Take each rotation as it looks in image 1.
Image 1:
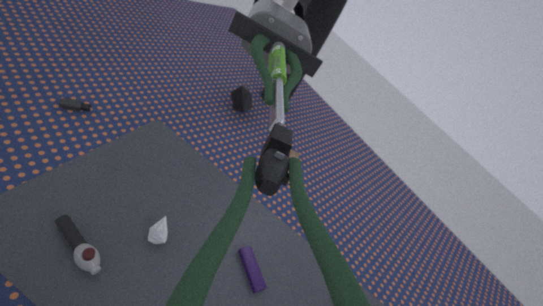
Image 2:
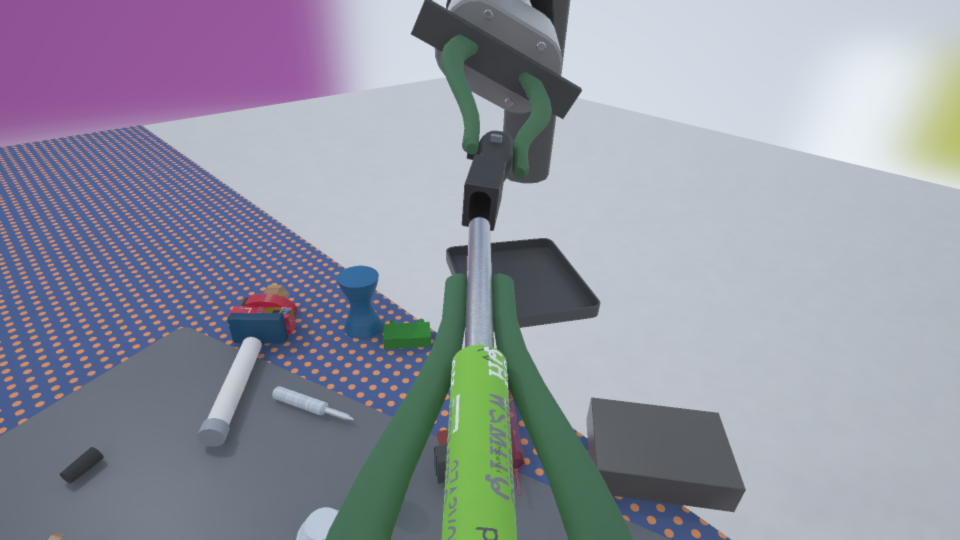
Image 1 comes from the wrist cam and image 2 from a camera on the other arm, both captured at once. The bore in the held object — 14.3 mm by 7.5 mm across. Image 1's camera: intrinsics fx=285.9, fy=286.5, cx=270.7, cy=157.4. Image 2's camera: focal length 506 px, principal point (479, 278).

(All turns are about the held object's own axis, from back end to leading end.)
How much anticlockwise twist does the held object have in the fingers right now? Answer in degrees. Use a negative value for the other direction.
-23.3
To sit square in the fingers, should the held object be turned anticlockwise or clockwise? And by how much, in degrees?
Anticlockwise, 23.3°
